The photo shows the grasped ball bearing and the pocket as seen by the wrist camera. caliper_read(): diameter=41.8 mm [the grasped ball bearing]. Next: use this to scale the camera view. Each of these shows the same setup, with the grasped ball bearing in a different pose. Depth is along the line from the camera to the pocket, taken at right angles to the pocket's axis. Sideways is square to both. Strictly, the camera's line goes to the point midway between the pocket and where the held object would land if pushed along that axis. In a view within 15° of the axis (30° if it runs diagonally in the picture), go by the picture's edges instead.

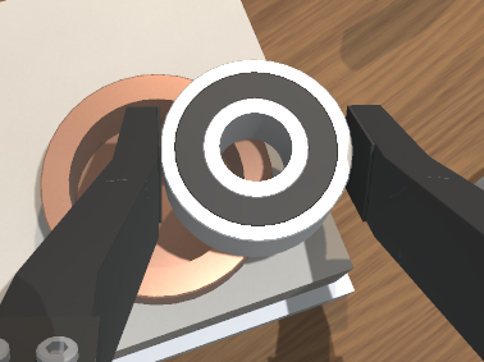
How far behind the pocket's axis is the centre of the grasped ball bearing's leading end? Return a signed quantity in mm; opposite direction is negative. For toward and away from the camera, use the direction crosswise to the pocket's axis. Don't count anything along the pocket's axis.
6
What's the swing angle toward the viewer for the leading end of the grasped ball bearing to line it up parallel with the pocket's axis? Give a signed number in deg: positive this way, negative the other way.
0.5
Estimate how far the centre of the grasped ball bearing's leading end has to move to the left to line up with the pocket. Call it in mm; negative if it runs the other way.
22

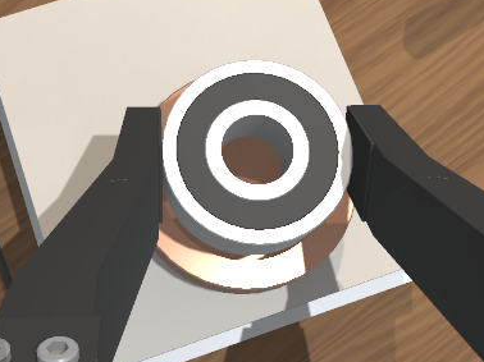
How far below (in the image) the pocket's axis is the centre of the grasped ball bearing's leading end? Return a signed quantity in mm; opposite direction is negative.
0
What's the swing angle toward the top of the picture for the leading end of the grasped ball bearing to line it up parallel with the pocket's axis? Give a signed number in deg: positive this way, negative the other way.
-0.3
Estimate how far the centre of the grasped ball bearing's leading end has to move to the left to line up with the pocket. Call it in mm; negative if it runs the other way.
0

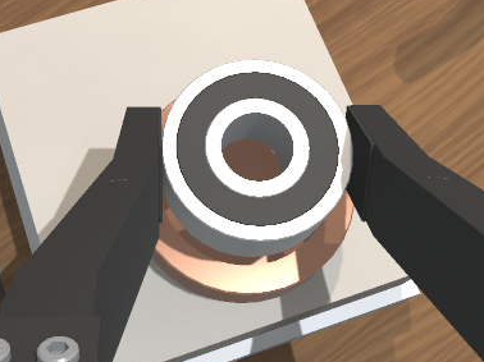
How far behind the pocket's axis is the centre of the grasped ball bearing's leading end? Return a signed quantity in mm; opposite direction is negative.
0
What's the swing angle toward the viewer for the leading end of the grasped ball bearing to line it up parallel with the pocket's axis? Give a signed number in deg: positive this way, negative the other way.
2.2
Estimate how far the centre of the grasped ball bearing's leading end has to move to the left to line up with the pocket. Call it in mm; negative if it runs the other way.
0

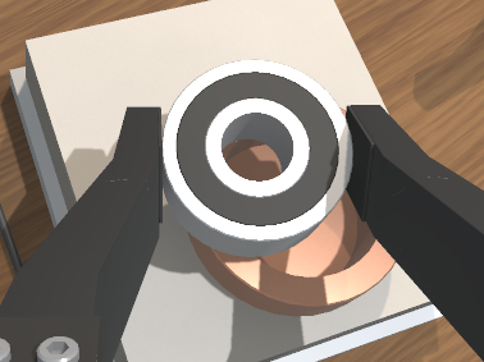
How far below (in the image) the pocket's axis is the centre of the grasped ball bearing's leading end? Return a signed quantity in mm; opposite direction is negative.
-2
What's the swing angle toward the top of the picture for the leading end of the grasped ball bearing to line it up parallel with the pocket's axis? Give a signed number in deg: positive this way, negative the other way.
-4.7
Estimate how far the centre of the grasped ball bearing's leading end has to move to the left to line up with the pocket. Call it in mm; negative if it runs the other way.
-16

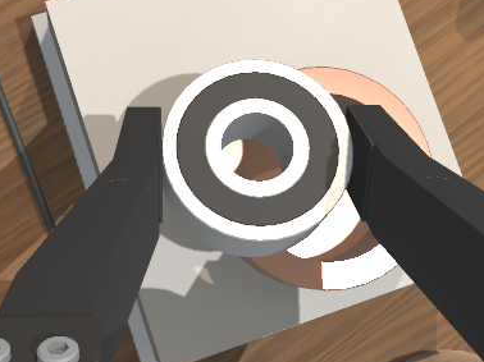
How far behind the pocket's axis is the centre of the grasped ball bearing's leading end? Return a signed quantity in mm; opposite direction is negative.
-20
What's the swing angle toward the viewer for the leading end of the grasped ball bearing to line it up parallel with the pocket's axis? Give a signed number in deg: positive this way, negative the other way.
1.1
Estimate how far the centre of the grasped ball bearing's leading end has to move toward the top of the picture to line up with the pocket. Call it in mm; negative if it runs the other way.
-8

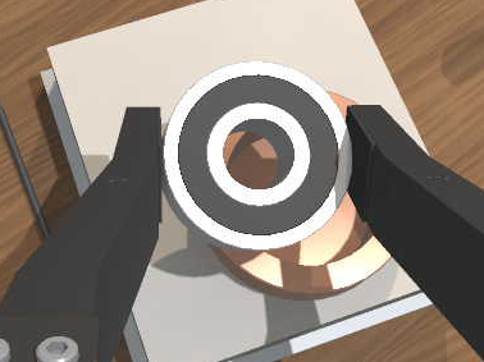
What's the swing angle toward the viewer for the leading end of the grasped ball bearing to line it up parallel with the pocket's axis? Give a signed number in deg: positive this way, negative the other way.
8.6
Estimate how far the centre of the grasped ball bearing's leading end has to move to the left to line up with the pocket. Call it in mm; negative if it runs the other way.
-16

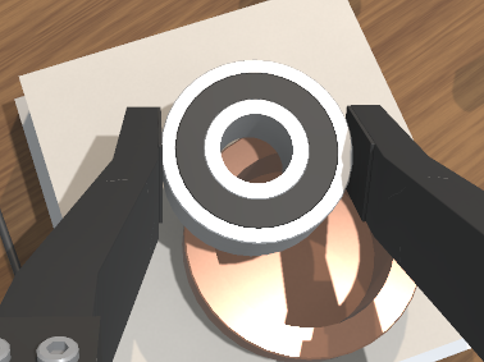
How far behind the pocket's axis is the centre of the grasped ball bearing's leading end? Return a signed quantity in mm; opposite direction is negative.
7
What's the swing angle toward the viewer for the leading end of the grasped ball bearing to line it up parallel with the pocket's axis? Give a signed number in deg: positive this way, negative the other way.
2.8
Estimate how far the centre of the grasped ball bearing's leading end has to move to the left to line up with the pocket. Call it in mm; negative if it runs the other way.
-19
